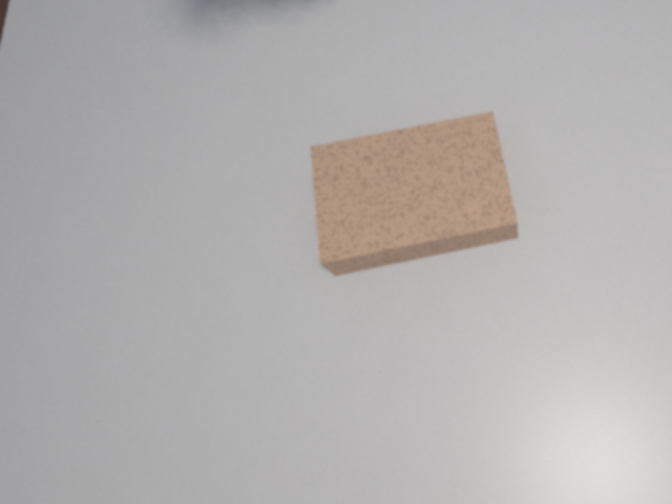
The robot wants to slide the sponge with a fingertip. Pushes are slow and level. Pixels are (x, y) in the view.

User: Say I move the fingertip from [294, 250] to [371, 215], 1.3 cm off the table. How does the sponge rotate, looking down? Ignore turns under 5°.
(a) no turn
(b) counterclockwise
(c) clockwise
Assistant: a
